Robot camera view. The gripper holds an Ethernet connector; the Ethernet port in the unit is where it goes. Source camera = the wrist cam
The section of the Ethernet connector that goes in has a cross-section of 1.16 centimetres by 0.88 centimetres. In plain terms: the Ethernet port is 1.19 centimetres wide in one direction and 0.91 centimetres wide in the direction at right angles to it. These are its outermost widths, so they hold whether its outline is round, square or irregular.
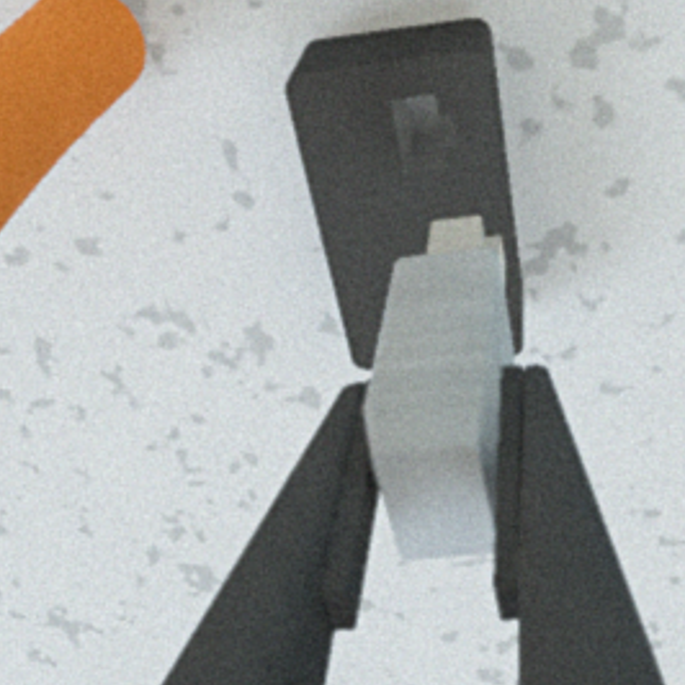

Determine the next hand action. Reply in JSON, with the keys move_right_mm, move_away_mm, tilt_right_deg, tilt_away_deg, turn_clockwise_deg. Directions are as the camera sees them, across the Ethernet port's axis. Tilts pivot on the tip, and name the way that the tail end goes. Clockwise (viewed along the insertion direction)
{"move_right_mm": -9.1, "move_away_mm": -5.3, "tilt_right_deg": 0, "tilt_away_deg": 0, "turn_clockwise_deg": 1}
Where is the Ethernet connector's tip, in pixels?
[463, 255]
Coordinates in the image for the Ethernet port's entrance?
[419, 134]
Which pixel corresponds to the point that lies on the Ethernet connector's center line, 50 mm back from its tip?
[436, 504]
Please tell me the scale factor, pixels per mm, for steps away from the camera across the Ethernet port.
6.1
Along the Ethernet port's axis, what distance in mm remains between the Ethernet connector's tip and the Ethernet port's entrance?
26 mm
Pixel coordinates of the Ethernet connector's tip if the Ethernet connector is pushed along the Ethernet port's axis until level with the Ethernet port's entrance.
[471, 175]
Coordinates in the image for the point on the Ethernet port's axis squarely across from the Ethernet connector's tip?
[402, 210]
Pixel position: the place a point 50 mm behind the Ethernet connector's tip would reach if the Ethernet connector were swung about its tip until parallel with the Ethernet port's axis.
[436, 504]
